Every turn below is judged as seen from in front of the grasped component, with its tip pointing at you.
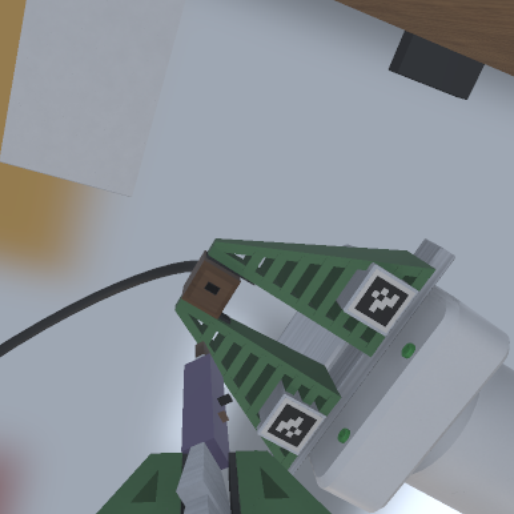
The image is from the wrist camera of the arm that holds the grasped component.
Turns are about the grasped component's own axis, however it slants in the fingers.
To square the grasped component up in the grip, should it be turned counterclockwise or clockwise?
counterclockwise

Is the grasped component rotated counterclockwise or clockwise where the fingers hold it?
clockwise
